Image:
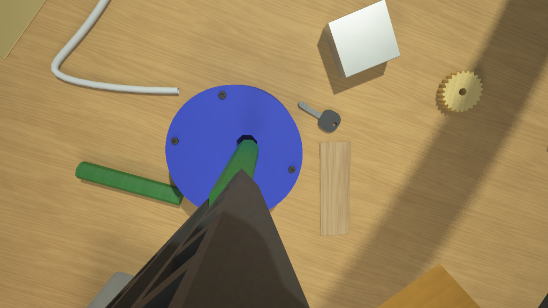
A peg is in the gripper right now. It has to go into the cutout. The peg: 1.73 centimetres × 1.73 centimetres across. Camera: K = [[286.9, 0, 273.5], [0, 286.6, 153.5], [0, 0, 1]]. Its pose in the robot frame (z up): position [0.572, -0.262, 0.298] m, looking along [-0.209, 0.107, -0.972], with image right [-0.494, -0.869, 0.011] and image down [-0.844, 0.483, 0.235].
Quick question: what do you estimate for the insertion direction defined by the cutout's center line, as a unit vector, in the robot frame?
[0.00, 0.00, -1.00]
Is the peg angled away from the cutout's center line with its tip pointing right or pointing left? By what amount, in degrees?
right, 1°
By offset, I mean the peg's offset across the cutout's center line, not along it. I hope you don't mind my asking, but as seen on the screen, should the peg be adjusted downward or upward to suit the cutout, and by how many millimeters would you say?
Upward, 1.7 mm
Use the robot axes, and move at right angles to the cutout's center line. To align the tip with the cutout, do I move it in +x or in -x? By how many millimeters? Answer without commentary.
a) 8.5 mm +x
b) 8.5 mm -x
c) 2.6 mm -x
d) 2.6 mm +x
d
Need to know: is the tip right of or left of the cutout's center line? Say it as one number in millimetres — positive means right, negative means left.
2.1
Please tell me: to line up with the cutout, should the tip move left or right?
left
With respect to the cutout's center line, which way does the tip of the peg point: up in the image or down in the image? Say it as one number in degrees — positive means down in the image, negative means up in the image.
0
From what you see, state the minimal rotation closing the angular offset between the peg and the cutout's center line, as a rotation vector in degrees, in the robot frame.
[1, 0, 0]
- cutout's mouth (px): (246, 144)
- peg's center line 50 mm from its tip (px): (241, 167)
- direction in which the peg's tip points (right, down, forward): [0.00, -0.24, 0.97]
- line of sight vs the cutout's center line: 13°
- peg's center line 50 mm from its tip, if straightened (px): (242, 167)
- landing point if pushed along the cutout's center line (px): (249, 146)
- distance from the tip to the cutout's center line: 2.7 mm
